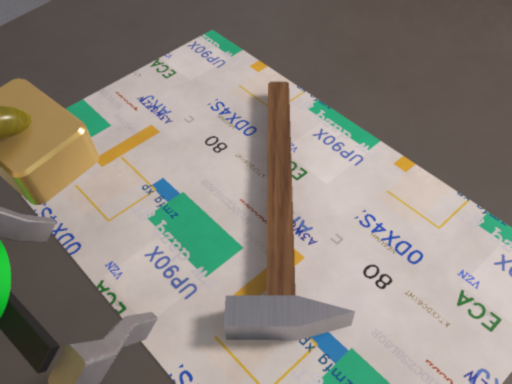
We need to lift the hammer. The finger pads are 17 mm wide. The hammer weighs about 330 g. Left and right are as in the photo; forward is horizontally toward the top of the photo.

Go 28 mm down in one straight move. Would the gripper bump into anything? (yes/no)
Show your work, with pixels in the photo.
Path of the gripper's tip: (94, 274) to (105, 294)
Height above the table: 51 mm to 23 mm
Nothing is in the way.
Answer: no
